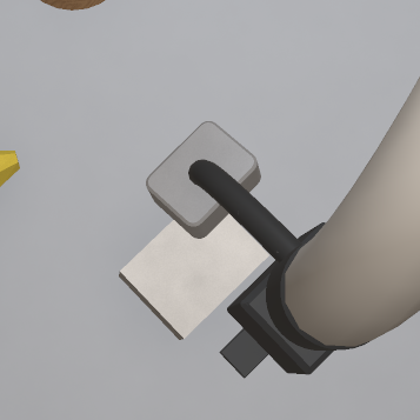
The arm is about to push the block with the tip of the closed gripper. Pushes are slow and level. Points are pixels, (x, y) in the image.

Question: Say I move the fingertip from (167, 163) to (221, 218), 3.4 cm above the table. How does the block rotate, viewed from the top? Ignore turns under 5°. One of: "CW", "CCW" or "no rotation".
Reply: CW
